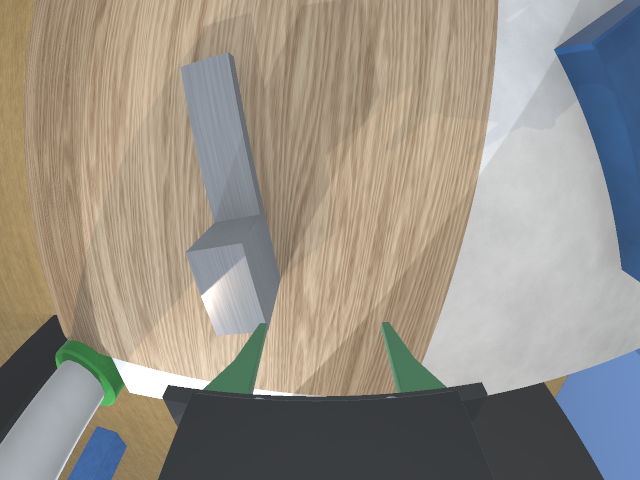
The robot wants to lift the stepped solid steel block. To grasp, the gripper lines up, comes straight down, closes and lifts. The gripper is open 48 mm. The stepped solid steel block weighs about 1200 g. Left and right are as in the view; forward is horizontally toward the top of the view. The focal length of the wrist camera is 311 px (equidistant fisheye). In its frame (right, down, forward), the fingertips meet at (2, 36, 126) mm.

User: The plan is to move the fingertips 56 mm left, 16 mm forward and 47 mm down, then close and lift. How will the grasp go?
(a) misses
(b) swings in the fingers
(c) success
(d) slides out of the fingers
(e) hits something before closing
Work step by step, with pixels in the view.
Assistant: Open fingertips: (182, 246) and (264, 245)
Their height above the table: 49 mm
Way in: clear.
The fingers overlap it by 13 mm from their tips.
Width at the pads: 32 mm
Once gripped, the pads press on it about 10° from head-on.
Weight: about 1200 g
Center of mass: (234, 229), 1 mm horizontally from the middle of where it's gripped
The pads can hold that.
Answer: c

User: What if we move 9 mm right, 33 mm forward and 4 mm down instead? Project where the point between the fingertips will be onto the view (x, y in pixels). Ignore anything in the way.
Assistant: (348, 250)

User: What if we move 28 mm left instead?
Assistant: (257, 325)
